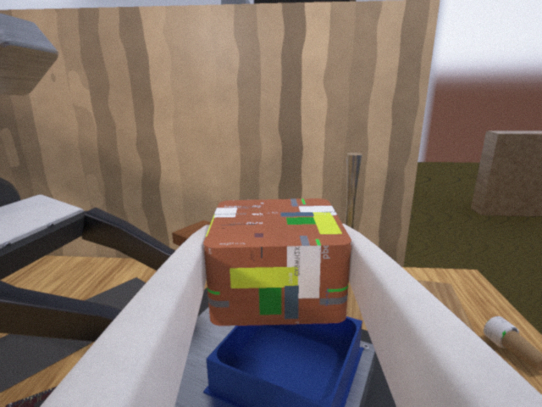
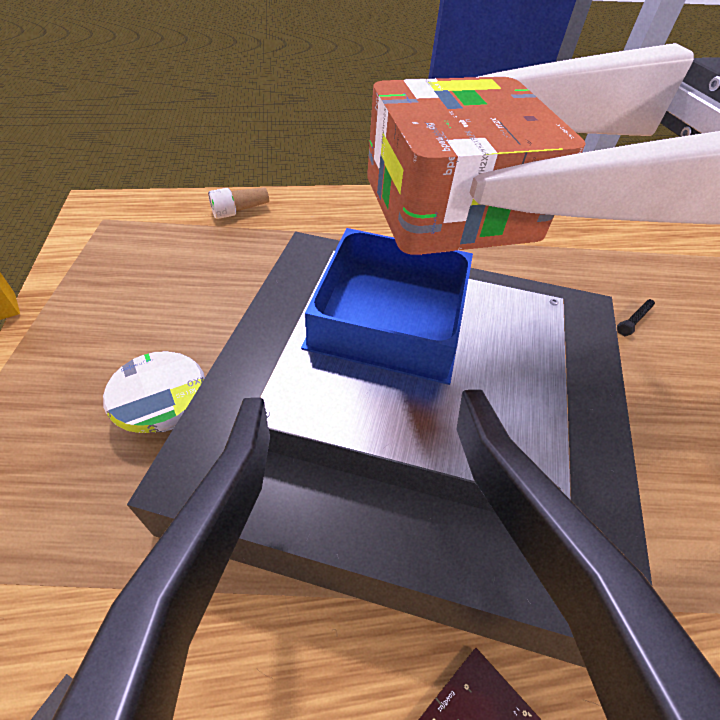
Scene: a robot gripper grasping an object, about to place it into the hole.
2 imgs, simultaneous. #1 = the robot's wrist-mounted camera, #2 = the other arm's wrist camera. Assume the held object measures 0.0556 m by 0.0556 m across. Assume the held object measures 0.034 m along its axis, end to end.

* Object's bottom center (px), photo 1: (276, 285)
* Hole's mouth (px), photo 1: (290, 338)
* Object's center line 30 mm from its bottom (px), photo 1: (275, 226)
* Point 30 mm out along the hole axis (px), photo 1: (290, 291)
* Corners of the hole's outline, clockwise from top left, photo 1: (265, 294), (359, 321), (327, 406), (209, 357)
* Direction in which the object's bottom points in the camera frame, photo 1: [0.01, 0.95, 0.32]
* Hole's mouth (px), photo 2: (395, 280)
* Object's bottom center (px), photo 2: (451, 203)
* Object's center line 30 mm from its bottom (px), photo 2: (469, 123)
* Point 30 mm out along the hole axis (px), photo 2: (403, 224)
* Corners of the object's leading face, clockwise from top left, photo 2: (364, 171), (489, 162), (550, 240), (402, 256)
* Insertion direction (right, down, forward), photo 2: [-0.05, 0.64, 0.77]
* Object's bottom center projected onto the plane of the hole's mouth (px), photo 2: (431, 289)
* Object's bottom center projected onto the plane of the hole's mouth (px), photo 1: (276, 359)

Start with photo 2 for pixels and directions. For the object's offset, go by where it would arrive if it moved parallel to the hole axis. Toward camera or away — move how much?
1.3 mm away from the camera.

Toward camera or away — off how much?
1.3 mm toward the camera.

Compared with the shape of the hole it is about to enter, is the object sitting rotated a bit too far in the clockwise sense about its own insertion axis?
No

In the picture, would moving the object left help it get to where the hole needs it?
Yes

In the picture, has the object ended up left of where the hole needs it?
No

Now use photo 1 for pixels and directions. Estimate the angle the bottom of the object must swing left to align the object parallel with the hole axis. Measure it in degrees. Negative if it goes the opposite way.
+1
